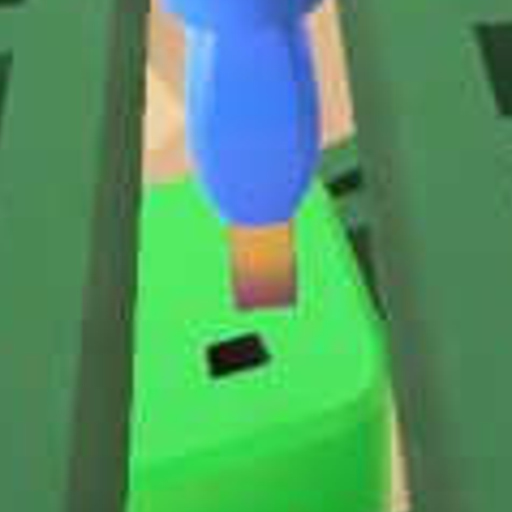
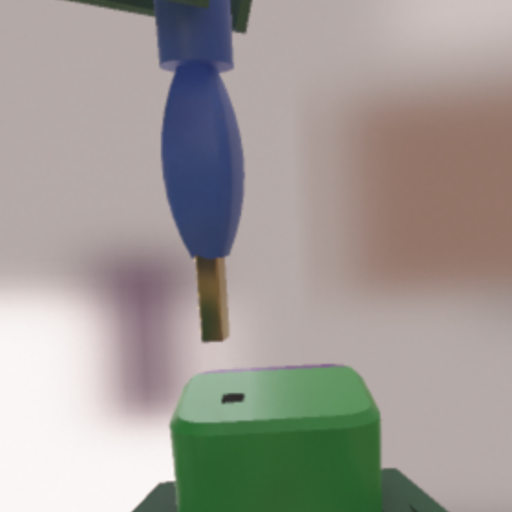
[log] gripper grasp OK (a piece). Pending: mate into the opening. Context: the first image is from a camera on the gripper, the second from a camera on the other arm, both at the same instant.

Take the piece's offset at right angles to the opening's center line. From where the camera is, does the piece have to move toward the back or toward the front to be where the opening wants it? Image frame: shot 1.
back
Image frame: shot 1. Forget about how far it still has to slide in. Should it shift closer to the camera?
No
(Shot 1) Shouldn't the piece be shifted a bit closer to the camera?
No
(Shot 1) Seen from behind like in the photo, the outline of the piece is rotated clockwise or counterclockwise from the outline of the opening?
clockwise
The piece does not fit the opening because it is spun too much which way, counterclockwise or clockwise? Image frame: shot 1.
clockwise
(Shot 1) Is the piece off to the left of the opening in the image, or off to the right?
It's off to the right.
